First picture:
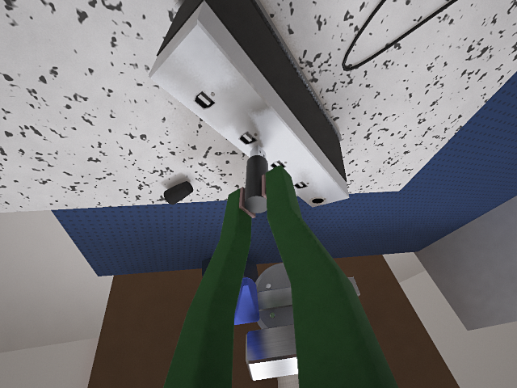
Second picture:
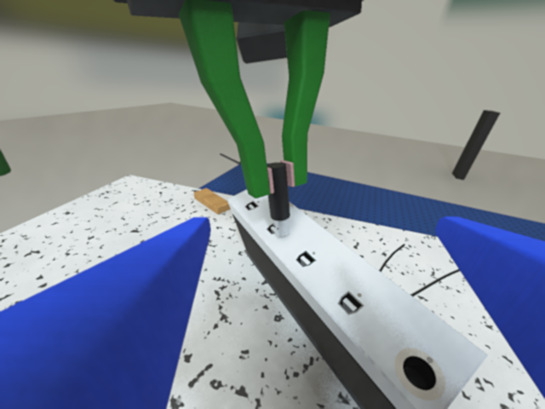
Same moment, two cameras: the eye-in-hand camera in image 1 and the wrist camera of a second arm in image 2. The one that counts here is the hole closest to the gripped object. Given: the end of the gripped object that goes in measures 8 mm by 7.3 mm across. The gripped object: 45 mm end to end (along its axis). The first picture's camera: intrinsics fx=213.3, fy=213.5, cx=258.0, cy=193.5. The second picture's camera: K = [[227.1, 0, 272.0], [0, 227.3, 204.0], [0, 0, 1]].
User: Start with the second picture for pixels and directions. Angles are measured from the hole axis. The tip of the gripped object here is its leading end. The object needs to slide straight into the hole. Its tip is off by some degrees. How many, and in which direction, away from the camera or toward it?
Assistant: 15 degrees, toward the camera.

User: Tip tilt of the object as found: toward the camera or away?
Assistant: As found, the tip is tilted 15° toward the camera.

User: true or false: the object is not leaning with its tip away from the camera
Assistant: true

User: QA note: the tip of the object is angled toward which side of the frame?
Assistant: Left

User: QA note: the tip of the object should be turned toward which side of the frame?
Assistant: Right

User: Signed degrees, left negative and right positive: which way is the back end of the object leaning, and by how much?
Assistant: +6°

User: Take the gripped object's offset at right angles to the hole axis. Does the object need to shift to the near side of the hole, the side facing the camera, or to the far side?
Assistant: far

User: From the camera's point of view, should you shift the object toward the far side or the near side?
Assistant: The far side

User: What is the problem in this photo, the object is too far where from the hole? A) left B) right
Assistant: B
